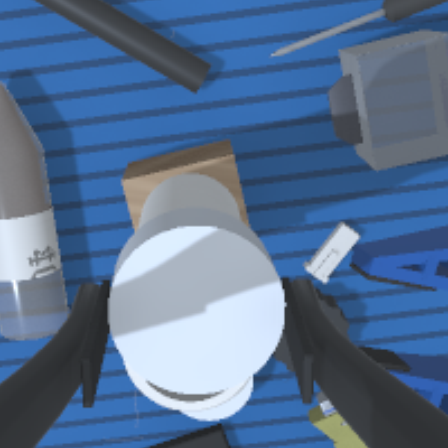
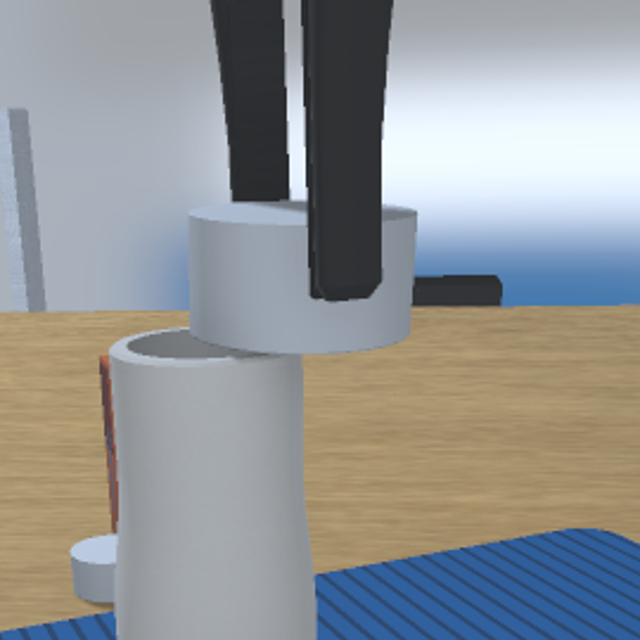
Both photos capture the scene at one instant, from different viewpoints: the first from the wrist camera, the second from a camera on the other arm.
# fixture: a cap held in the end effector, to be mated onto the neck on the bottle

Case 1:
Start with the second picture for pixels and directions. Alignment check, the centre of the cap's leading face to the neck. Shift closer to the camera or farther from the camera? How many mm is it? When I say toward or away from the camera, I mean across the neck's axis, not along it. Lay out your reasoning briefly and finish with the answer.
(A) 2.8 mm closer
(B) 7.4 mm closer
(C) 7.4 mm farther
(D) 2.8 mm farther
The second picture: leading end at (299, 331), neck at (205, 342)
The first picture: leading end at (194, 286), neck at (190, 350)
Let g be the gap along the axis, d the offset away from the second picture's camera, and s the offset to the right in the second picture
s ≈ 13.6 mm
In the second picture it looks 1.1 mm out along the axis: 0.98 g + 0.19 d - 0.01 s = 1.1
In the first picture it looks 0.7 mm across the axis (right is positive): -0.97 d + 0.25 s = 0.7
Solving: g = 0.7 mm, d = 2.8 mm
So: A

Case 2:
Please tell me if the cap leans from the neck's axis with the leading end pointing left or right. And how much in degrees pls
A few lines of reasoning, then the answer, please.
Leading end at (299, 331)
10 mm back along its center line: (300, 260)
If it were straight, that would be at (298, 260)
The difference has a component of 2.0 px right
At about 7.02 px/mm, that's 2.0 / 7.02 = 0.3 mm
Its back end leans asin(0.3 / 10) = 2° that way, so its leading end points left
So: Left, 2 degrees

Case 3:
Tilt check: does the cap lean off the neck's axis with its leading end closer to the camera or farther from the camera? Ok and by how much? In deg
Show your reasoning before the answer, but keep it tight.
If it were straight, the cap would be seen about 80° from end-on
It's seen about 79° from end-on
Its back end leans 80 - 79 = 1° closer to the camera, so its leading end points farther from the camera
So: Farther, 1 degree
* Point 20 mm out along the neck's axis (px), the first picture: (190, 391)
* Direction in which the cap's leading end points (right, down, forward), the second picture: [0.01, 0.91, 0.42]
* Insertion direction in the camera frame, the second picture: [0.04, 0.92, 0.40]
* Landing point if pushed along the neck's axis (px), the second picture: (299, 335)
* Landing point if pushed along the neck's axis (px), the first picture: (194, 285)
